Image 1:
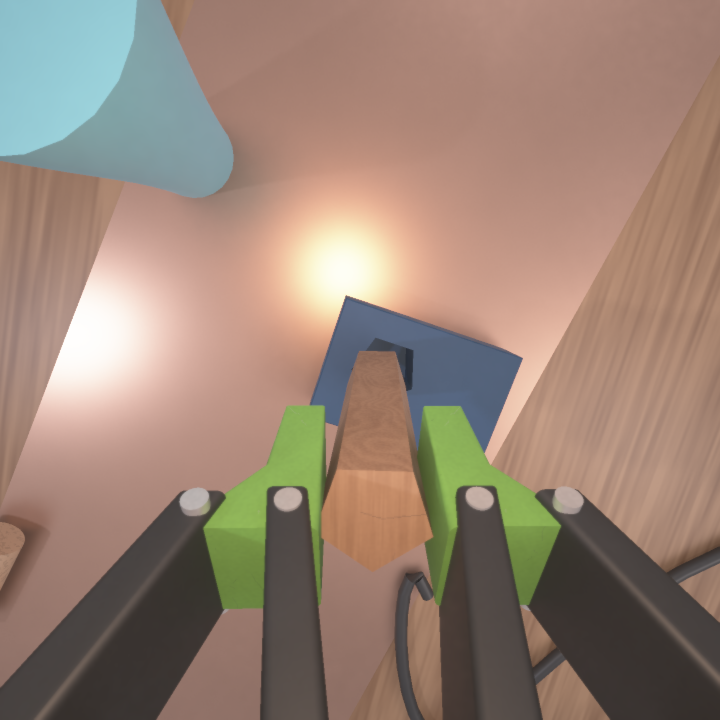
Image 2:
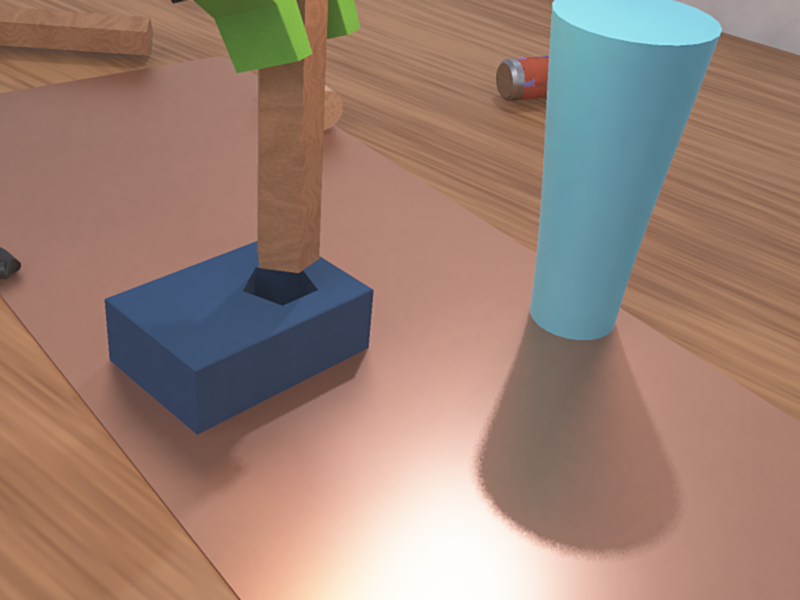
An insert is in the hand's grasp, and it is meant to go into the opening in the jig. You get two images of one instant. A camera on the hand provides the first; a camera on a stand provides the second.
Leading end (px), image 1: (376,375)
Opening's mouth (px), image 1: (385,369)
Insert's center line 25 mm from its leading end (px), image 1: (376,395)
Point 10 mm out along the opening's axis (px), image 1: (387,375)
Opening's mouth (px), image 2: (280,284)
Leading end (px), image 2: (285,258)
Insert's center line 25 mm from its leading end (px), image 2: (286,191)
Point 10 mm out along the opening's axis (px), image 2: (280,259)
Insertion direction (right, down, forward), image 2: [-0.09, 0.83, 0.54]
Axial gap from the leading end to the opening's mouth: 8.0 mm
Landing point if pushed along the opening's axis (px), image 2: (285,278)
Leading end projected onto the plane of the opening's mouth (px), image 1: (375,370)
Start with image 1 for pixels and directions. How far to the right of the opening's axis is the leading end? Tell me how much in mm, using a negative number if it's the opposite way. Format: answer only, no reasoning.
-4.1
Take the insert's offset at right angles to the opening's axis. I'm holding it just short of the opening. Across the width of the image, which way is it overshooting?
To the left.
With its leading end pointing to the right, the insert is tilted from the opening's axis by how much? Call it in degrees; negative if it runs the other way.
4
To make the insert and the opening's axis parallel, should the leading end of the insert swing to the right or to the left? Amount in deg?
Left, 4°
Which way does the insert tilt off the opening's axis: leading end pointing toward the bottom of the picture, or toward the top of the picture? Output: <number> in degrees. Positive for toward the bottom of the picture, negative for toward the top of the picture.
-3
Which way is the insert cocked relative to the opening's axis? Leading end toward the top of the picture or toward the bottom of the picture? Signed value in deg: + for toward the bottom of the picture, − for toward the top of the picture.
-3
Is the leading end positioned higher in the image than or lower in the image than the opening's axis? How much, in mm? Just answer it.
Lower, 0.4 mm
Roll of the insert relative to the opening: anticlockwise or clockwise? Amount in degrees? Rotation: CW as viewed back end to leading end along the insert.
Anticlockwise, 18°
